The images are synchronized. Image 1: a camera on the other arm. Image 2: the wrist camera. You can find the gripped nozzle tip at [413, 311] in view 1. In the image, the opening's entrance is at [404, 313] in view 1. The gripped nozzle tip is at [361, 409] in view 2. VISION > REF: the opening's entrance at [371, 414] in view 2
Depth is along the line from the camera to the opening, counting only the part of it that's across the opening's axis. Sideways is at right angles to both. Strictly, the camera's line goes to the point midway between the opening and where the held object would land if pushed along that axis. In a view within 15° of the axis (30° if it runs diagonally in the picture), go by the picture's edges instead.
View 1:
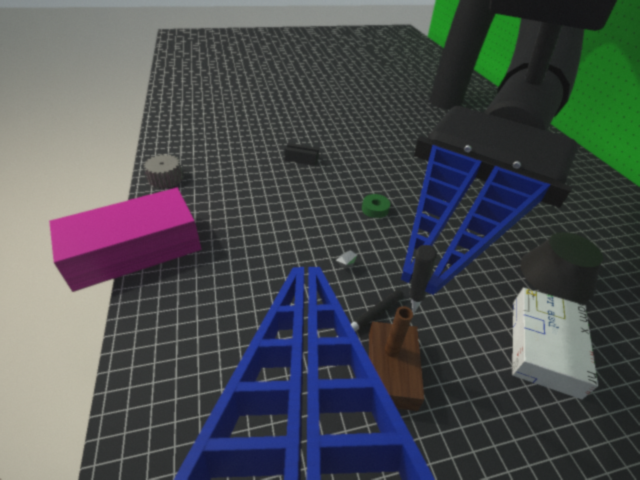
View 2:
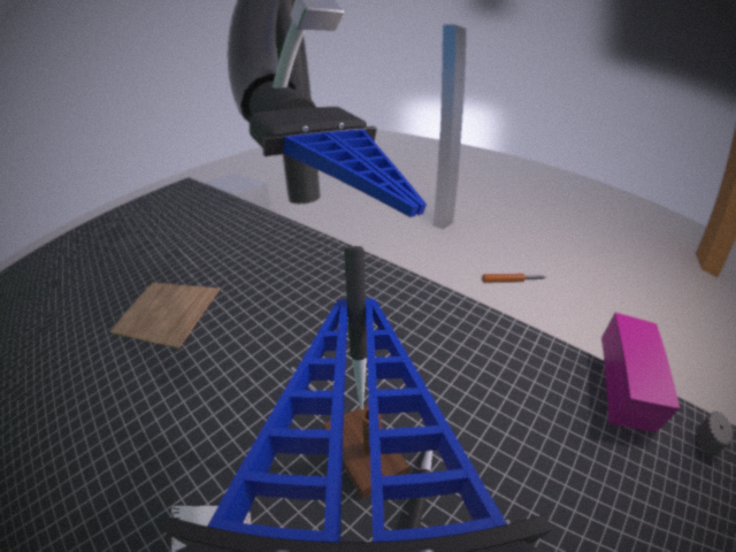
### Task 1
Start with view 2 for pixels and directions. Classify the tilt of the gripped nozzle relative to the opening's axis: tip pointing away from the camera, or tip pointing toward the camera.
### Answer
Toward

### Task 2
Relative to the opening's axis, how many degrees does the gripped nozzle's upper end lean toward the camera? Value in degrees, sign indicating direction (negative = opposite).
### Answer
-22

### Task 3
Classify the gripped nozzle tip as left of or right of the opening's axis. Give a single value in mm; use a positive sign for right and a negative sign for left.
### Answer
-5

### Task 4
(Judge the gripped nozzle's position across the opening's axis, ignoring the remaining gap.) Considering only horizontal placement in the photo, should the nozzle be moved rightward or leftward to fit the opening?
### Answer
It should be moved rightward.
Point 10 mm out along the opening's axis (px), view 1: [407, 304]
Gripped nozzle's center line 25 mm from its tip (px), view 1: [416, 300]
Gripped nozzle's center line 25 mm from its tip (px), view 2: [359, 372]
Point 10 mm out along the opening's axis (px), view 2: [371, 406]
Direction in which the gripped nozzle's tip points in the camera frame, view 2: [0.04, 0.97, 0.23]
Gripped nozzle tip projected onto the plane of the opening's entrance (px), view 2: [362, 414]
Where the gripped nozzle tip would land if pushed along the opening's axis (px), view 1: [411, 317]
